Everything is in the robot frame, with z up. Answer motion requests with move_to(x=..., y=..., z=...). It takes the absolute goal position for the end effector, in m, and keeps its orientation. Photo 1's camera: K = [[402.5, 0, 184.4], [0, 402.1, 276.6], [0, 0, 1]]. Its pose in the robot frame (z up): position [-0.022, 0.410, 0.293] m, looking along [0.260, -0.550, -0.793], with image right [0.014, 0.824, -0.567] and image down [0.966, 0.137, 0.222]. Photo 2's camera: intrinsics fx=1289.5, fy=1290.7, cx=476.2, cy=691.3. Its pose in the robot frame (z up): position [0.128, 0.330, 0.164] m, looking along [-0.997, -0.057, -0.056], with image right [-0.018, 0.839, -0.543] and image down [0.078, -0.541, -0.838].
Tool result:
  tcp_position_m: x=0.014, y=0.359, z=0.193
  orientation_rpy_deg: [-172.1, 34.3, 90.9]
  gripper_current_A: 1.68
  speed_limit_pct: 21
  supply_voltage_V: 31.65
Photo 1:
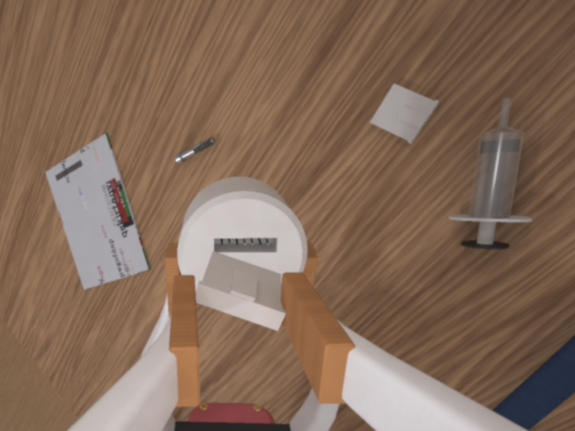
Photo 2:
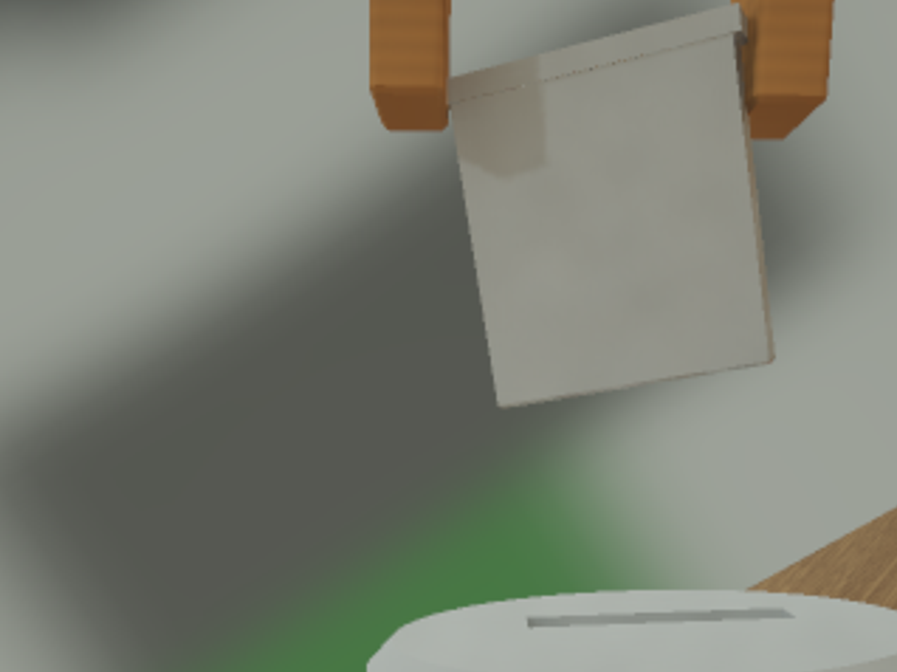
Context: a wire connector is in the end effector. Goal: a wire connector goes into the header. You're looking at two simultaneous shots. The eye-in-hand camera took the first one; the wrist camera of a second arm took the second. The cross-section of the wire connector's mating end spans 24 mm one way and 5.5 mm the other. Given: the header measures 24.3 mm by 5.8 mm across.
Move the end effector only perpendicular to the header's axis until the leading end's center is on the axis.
move_to(x=0.013, y=0.361, z=0.192)
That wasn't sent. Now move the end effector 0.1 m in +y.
move_to(x=0.014, y=0.459, z=0.193)
